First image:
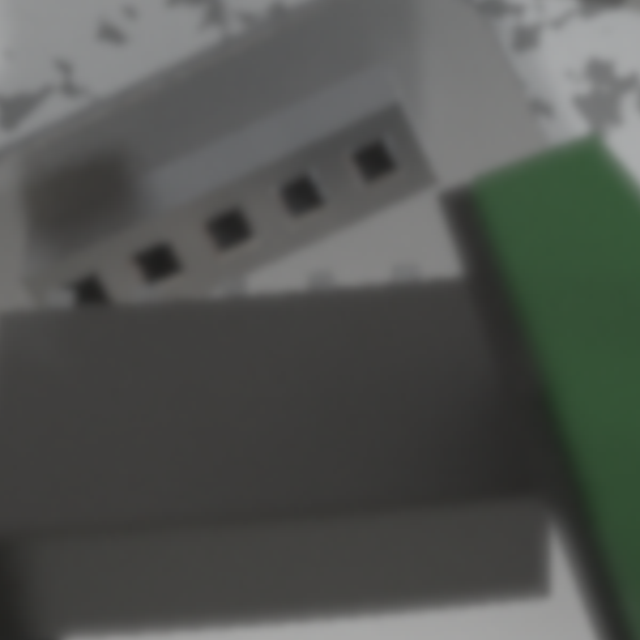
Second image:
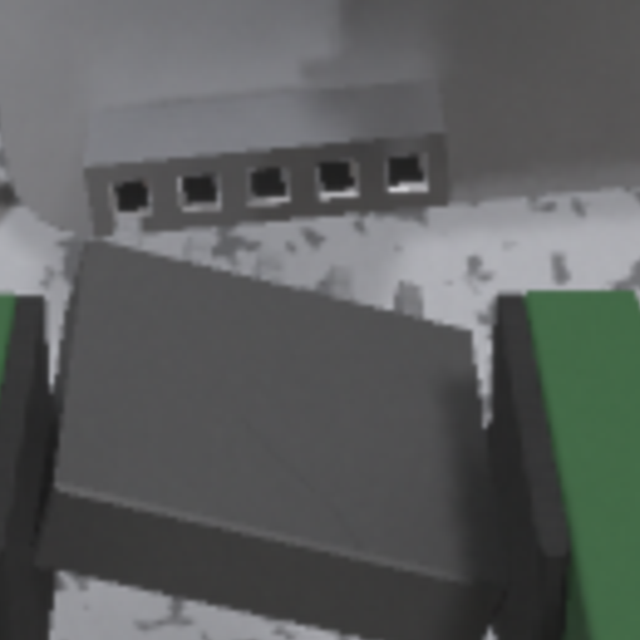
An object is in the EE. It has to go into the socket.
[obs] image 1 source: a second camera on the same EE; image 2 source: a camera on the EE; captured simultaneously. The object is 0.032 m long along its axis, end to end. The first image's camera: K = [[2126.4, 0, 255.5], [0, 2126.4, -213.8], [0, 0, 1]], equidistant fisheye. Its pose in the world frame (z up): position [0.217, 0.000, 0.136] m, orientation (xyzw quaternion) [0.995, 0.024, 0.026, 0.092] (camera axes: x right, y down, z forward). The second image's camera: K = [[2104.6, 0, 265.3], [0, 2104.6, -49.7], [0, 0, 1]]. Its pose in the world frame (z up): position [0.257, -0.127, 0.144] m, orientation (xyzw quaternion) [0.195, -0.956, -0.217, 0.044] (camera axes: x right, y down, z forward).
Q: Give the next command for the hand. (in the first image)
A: Twist the object 22.5° anticlockwise, as seen from its tail end. Then slide it straight in.

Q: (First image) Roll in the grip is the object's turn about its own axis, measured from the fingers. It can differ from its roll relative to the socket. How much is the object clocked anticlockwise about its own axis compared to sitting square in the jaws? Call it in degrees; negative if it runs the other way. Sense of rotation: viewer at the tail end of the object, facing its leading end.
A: -16.5
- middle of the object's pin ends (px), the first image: (234, 290)
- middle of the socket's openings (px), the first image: (229, 232)
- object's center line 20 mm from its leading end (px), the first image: (249, 451)
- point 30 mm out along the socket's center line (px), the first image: (251, 461)
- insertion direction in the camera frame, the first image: [-0.05, -0.18, 0.98]
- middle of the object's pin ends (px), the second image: (268, 258)
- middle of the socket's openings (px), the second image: (268, 186)
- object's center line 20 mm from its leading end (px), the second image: (268, 442)
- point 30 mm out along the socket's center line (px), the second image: (268, 449)
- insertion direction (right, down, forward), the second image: [0.00, -0.43, 0.90]
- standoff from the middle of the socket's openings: 9.2 mm
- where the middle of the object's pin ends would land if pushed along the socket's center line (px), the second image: (268, 187)
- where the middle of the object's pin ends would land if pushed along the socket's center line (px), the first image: (228, 230)

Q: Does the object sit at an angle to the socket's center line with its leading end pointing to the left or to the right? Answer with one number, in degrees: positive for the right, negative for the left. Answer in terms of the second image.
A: 0.0
